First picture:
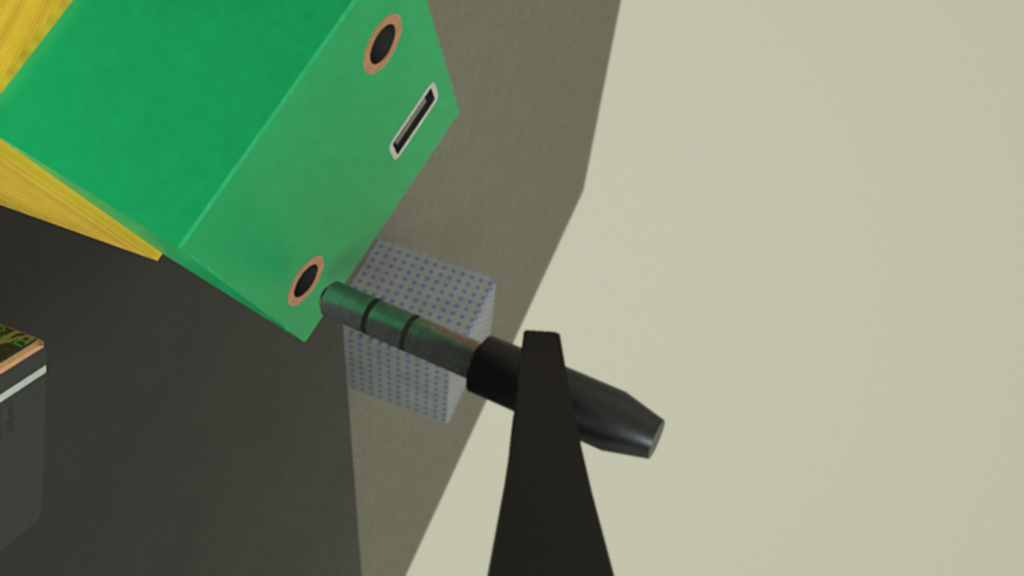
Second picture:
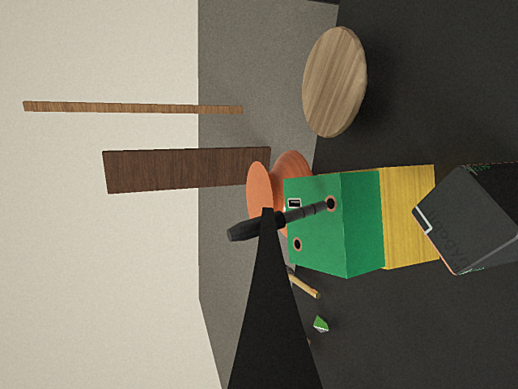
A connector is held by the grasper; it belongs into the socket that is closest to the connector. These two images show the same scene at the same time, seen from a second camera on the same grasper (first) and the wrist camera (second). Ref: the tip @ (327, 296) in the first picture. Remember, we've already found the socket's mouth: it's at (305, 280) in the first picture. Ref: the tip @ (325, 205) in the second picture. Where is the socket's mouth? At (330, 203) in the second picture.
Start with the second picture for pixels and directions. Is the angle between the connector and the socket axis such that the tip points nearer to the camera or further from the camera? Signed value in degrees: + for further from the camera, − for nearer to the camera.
-7

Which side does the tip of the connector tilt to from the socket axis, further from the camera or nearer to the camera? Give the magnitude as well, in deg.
7° nearer

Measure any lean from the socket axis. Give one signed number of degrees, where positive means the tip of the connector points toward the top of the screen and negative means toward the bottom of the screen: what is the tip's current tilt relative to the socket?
8

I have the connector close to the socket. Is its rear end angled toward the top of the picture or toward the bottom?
Bottom

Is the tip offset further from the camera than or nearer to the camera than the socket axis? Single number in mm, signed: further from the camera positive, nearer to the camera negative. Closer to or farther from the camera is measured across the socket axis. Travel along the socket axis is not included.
0

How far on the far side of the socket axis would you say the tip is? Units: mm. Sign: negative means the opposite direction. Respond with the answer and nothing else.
0
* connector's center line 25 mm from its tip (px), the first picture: (454, 351)
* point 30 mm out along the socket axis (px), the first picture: (452, 370)
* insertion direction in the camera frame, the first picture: [-0.85, -0.49, 0.20]
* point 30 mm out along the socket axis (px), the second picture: (290, 208)
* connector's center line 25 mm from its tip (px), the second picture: (288, 216)
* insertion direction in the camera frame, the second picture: [0.85, -0.08, 0.53]
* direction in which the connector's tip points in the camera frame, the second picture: [0.88, -0.23, 0.42]
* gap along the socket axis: 5 mm
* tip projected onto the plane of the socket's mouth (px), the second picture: (331, 204)
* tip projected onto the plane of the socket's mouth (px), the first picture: (303, 282)
